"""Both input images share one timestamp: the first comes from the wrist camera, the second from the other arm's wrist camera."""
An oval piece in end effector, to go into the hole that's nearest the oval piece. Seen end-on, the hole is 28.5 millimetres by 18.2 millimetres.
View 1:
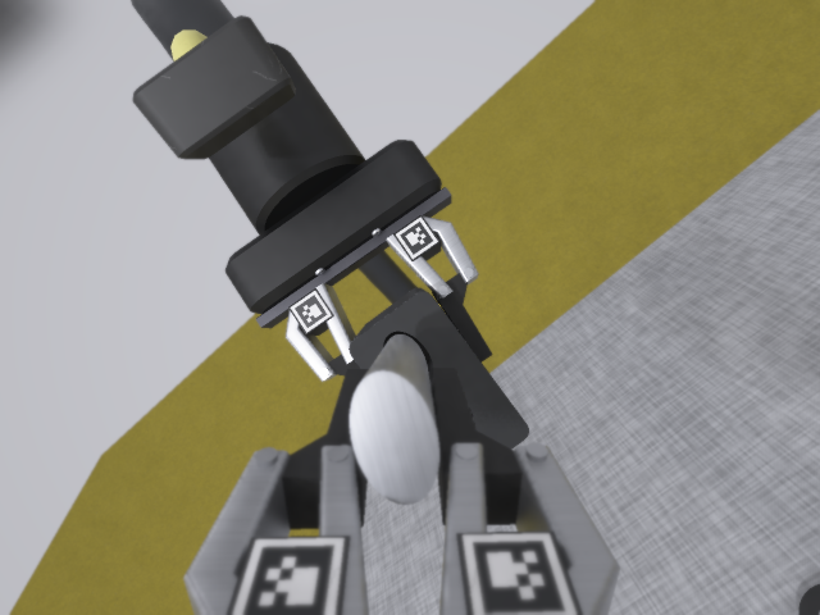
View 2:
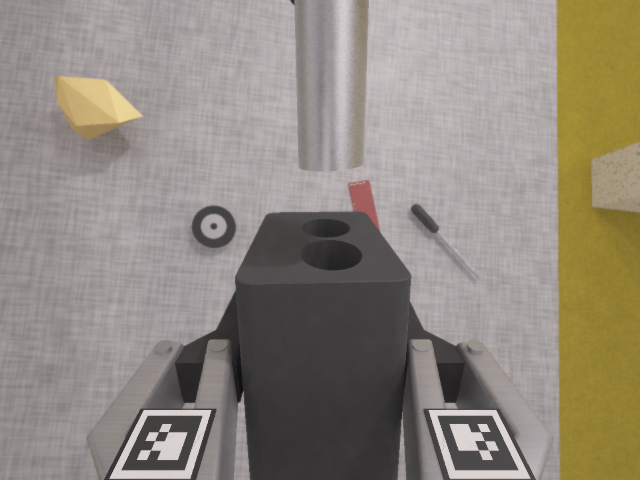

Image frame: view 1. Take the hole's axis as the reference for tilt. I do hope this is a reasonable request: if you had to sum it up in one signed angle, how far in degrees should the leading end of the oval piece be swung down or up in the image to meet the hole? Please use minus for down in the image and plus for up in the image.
+2°
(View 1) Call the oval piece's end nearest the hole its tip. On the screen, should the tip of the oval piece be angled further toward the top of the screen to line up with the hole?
Yes
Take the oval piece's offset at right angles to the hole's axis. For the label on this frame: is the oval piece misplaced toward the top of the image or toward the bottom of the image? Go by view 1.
Top
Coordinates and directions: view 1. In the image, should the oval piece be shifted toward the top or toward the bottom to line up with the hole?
Toward the bottom
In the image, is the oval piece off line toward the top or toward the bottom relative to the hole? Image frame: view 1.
Toward the top
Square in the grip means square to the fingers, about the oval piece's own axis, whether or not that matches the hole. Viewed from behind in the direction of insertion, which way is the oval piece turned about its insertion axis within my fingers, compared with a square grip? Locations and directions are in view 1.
Anticlockwise
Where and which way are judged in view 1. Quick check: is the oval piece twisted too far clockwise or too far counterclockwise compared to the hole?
clockwise
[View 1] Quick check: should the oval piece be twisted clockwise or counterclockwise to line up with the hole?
counterclockwise
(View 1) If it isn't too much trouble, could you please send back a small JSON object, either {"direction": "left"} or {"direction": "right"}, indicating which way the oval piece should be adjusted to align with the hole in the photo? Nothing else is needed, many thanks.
{"direction": "right"}
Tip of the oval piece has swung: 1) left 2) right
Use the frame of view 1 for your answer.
2
